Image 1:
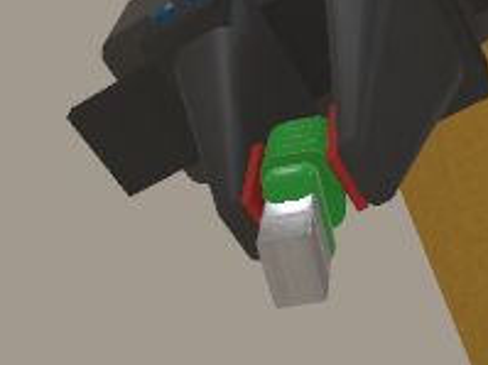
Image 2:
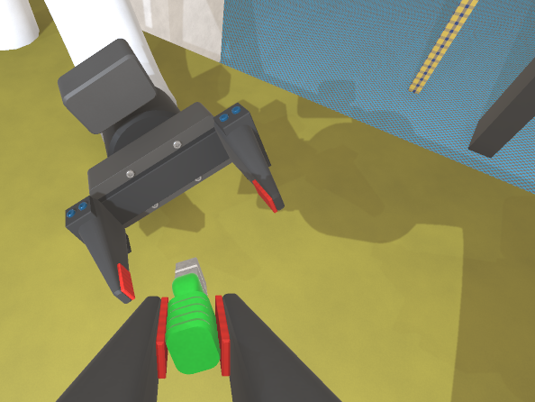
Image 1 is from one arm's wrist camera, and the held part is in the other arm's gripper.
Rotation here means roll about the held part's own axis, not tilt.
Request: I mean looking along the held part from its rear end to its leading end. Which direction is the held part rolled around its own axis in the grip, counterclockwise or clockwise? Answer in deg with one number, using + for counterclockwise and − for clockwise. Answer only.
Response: 17
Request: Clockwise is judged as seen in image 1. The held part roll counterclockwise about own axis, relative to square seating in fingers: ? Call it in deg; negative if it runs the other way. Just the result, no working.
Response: -17
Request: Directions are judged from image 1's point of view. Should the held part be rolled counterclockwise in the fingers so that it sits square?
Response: Yes
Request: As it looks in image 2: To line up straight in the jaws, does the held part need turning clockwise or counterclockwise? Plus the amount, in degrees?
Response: Clockwise, 17 deg
